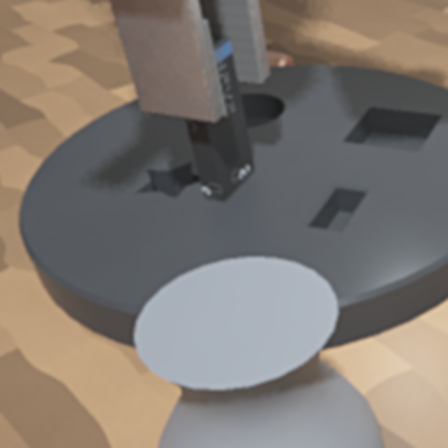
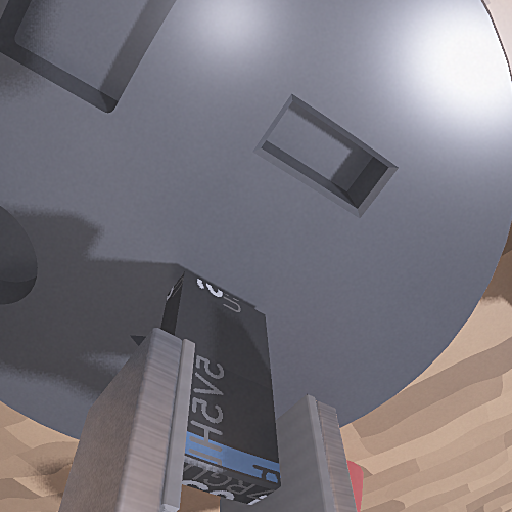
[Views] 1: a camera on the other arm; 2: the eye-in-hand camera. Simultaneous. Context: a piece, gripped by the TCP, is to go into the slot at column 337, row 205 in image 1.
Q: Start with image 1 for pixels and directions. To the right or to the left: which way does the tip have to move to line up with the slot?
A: Right
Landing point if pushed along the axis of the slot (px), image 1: (231, 187)
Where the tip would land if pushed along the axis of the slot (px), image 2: (217, 297)
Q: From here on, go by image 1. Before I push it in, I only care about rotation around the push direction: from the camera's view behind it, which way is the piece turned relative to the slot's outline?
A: Clockwise
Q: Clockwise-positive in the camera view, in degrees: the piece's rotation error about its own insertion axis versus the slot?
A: 2°
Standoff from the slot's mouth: 2.0 mm
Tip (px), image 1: (229, 181)
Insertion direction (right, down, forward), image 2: [0.02, -0.39, 0.92]
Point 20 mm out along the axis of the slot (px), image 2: (360, 209)
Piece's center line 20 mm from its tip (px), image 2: (213, 379)
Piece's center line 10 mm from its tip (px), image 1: (222, 149)
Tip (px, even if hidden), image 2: (217, 303)
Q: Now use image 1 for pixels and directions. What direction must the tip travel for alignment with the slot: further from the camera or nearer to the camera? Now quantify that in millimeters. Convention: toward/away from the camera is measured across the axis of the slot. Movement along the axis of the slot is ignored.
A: Nearer, 18.4 mm
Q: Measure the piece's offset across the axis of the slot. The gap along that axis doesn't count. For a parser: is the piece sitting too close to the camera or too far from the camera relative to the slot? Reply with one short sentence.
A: It is too far from the camera.
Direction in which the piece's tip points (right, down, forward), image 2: [0.02, -0.39, 0.92]
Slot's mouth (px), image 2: (328, 159)
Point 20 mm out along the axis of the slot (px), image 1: (330, 140)
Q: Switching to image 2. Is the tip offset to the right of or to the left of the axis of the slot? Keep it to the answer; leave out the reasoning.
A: Left
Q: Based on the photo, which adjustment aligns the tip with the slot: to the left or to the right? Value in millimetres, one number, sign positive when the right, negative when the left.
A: 24.3
